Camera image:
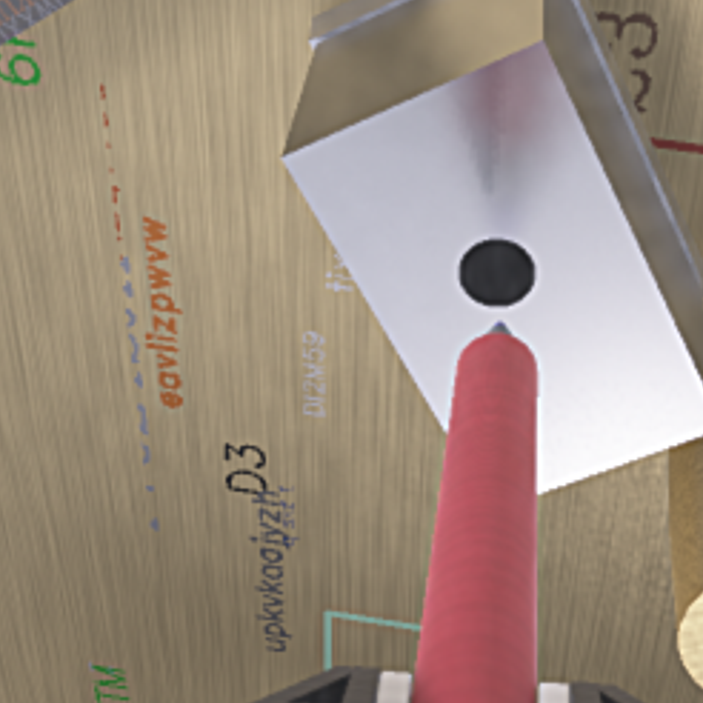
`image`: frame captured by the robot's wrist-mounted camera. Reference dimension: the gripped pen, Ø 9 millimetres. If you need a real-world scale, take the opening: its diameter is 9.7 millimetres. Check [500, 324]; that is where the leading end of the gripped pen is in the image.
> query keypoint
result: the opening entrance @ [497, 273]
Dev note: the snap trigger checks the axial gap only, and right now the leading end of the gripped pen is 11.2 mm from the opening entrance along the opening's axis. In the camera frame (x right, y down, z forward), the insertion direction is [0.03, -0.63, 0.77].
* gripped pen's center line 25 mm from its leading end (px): [494, 405]
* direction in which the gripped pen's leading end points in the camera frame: [0.03, -0.46, 0.89]
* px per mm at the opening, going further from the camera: 7.1
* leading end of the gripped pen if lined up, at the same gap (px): [494, 320]
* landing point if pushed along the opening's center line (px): [502, 277]

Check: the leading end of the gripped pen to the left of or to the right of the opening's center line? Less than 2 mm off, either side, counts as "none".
none

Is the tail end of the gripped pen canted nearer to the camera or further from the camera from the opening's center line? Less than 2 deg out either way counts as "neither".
nearer

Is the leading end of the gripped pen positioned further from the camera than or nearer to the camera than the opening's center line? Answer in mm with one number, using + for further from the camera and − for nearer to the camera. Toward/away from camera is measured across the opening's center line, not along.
+0.5

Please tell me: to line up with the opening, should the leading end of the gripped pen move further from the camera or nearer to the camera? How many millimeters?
0.5 mm nearer
